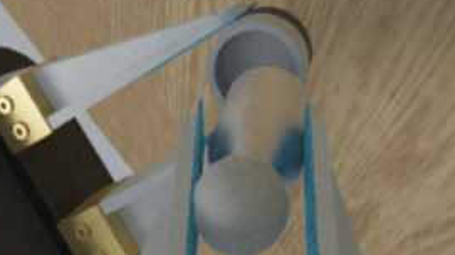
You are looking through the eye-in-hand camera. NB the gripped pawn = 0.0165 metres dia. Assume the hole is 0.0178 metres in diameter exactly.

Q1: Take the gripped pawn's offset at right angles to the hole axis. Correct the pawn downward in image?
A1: No
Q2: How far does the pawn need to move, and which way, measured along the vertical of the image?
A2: 2.9 mm toward the top
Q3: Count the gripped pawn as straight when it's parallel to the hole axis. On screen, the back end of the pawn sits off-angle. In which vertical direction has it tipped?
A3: Down
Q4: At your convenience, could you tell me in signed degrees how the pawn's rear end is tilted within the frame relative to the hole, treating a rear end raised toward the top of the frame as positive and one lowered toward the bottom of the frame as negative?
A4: -11°
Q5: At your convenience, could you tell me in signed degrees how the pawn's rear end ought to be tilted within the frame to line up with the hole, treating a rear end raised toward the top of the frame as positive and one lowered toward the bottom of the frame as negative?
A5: +11°
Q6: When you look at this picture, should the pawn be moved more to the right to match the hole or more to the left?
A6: left
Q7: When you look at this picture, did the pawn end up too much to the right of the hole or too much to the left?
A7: right
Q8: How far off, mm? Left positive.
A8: -4.9 mm
